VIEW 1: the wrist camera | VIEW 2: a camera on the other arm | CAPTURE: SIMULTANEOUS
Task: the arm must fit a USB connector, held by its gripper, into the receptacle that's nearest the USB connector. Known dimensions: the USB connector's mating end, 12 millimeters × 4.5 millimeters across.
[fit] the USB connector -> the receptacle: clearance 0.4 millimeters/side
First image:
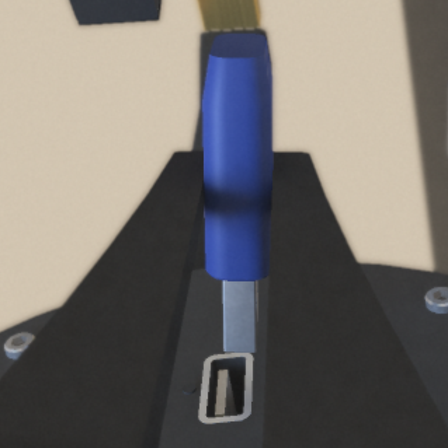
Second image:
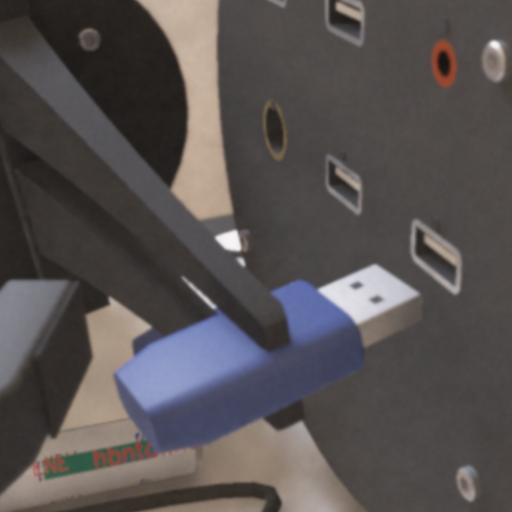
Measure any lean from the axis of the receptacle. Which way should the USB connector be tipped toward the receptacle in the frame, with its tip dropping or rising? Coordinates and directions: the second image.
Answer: dropping
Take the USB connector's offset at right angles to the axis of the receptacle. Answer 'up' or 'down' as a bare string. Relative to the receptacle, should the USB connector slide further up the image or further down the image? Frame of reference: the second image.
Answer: up
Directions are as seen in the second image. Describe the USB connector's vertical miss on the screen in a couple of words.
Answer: Too far down
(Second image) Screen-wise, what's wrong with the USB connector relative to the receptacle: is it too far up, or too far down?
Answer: It's too far down on the screen.
